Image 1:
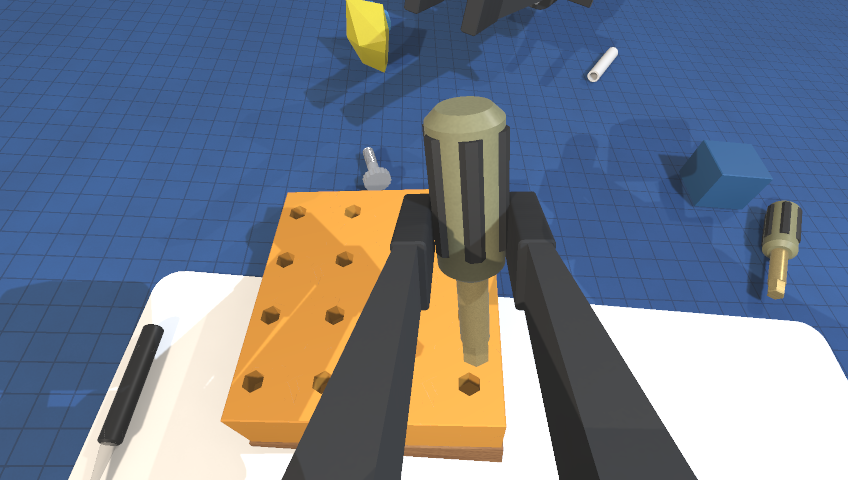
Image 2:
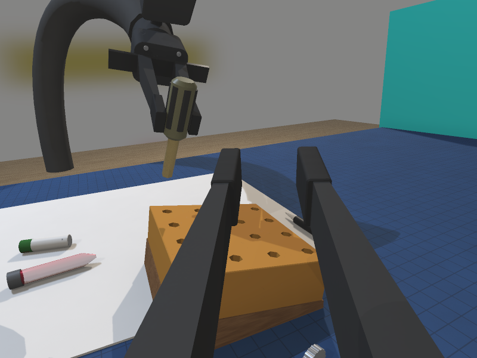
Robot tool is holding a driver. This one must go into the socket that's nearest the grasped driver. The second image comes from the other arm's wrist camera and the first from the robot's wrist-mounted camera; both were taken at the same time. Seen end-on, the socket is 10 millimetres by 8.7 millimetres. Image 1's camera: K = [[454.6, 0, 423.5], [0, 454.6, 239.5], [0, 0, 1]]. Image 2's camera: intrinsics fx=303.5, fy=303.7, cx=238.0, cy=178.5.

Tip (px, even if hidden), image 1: [476, 357]
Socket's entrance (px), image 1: [469, 384]
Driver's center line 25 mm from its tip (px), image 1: [473, 303]
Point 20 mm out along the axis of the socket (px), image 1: [469, 365]
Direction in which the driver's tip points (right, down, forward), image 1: [0.10, 0.82, 0.56]
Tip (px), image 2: [166, 175]
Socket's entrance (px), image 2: [167, 211]
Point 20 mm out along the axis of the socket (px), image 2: [168, 191]
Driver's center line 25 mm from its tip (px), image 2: [171, 151]
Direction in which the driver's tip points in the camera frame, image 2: [-0.28, 0.83, 0.49]
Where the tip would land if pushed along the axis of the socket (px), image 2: [164, 210]
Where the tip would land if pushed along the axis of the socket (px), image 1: [474, 389]
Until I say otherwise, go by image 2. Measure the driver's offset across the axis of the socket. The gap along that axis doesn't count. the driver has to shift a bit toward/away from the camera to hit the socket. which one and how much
toward, 1.8 mm
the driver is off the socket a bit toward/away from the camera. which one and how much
away, 1.8 mm
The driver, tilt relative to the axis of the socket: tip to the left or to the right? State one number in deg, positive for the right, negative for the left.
-6
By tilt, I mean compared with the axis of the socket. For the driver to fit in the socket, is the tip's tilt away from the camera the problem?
Yes
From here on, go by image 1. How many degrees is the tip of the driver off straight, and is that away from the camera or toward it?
18°, toward the camera
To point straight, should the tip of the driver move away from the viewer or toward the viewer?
away
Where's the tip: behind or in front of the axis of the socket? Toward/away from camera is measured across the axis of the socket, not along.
In front
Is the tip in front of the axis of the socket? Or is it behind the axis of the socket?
In front
